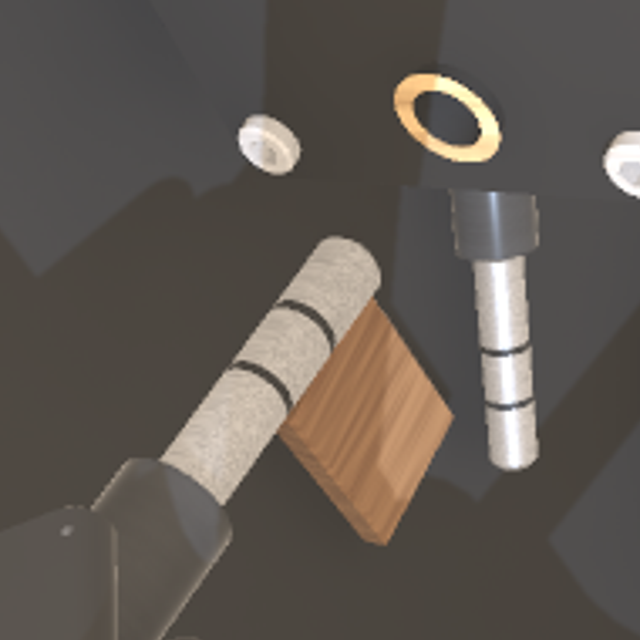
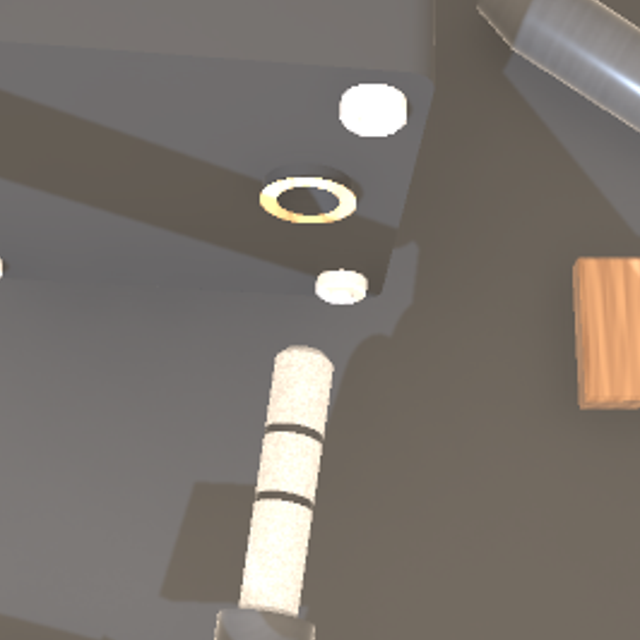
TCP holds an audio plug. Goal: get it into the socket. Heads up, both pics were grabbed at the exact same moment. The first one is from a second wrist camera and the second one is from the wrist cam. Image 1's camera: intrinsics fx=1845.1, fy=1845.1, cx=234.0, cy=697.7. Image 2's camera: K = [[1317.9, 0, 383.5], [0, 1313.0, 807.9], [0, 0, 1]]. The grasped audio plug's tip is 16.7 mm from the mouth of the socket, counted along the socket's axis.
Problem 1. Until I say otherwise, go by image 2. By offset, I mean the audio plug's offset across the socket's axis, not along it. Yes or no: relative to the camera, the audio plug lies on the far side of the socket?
Yes

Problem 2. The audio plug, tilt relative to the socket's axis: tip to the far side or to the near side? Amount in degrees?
3° to the far side

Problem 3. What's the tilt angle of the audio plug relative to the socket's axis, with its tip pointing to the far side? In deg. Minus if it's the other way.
3

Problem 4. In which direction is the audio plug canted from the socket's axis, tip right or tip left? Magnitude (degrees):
7° right

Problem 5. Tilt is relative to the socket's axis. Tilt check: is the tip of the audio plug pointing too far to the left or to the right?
right
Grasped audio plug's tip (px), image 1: (353, 258)
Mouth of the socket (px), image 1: (446, 118)
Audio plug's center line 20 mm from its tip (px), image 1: (238, 418)
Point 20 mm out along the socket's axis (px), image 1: (341, 287)
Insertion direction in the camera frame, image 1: [0.49, -0.82, 0.29]
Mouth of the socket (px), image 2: (308, 201)
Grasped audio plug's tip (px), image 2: (305, 354)
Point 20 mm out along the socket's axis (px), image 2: (305, 382)
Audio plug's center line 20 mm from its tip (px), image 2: (280, 531)
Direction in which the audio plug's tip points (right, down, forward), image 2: [0.14, -0.99, 0.07]
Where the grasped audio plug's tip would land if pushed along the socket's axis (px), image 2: (308, 203)
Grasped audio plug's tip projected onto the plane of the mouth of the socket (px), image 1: (441, 118)
